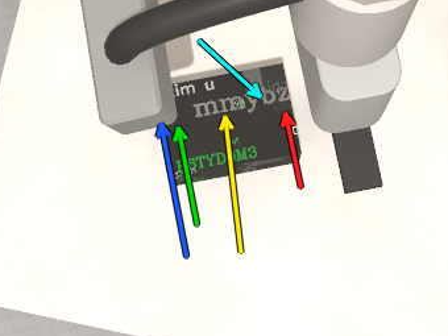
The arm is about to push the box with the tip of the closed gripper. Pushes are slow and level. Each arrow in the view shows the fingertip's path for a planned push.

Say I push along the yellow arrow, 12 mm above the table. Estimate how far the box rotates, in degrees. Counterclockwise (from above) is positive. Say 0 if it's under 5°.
0
